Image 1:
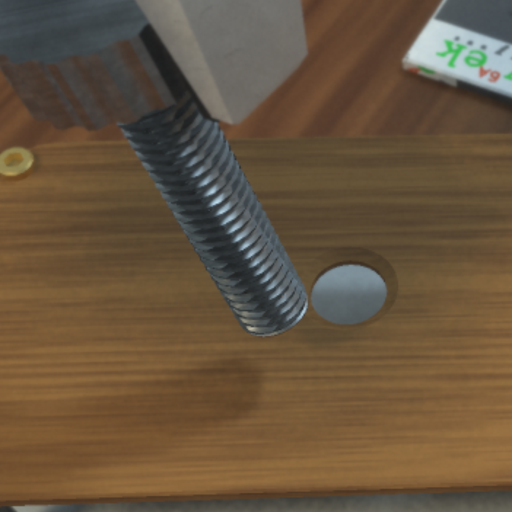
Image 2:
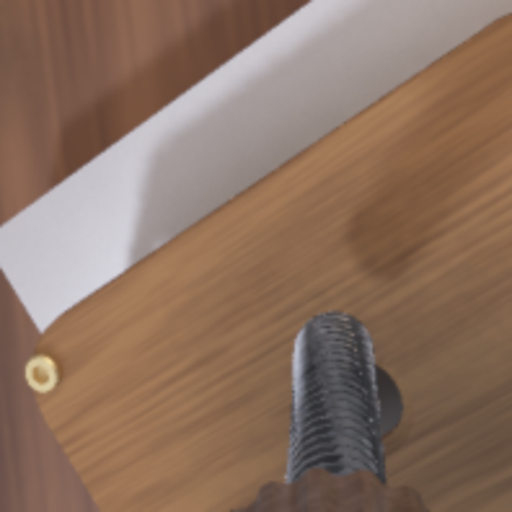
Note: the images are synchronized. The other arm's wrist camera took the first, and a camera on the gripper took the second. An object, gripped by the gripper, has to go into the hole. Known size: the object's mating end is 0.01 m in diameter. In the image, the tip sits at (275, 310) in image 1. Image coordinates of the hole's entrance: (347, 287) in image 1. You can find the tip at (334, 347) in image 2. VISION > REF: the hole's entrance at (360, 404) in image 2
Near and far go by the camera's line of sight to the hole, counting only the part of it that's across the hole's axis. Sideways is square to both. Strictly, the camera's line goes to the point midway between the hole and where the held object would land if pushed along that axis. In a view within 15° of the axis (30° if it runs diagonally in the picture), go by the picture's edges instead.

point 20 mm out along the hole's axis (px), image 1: (332, 205)
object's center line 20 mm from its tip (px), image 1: (215, 206)
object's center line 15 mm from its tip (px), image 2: (335, 416)
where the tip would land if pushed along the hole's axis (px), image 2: (356, 304)
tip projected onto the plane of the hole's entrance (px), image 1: (288, 356)

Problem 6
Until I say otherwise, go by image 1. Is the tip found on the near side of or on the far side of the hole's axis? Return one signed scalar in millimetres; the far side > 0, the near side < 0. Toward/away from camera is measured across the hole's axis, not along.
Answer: -9

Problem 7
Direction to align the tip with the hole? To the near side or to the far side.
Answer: far side

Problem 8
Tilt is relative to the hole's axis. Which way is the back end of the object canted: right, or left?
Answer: It's canted left.

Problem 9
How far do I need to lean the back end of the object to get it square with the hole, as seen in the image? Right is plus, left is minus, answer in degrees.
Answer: 10°

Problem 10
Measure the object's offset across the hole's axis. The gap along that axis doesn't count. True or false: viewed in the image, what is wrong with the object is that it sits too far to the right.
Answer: False

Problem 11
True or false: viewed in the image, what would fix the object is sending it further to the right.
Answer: True

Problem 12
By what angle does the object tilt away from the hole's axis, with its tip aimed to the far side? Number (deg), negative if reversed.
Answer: -12

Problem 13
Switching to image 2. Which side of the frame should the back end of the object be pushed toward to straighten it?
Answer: Left

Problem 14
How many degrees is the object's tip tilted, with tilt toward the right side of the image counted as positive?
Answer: -14°

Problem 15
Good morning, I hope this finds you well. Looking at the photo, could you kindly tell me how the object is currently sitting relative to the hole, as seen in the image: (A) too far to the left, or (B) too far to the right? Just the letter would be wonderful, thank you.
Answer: A

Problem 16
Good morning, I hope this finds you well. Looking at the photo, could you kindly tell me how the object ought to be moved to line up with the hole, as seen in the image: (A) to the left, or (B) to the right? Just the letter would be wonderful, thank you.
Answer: B

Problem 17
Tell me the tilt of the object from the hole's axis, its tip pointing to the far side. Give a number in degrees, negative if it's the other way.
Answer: 7

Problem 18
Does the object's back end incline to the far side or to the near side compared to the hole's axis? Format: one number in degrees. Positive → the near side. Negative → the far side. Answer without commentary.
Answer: 7
